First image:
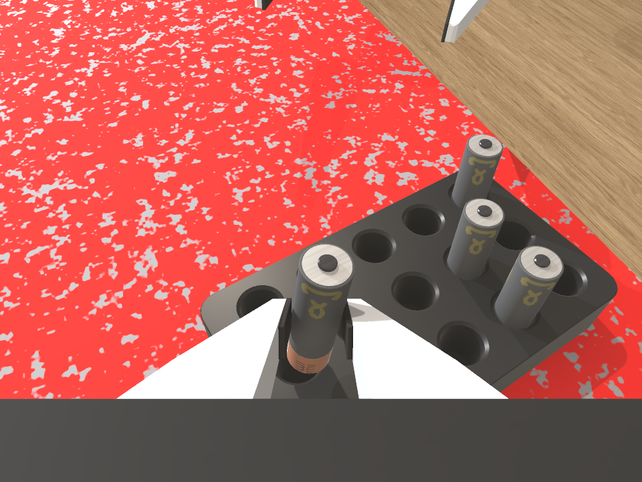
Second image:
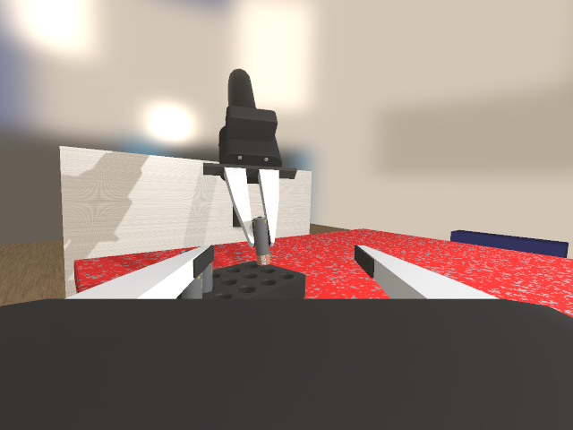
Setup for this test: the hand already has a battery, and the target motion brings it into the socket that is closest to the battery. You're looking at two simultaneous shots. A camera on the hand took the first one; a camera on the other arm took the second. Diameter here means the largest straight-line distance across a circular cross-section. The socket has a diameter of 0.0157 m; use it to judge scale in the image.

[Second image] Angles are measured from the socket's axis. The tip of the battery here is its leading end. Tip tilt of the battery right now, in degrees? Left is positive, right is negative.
-6.5°

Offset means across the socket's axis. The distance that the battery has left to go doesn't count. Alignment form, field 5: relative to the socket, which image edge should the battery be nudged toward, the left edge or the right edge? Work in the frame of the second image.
Right edge
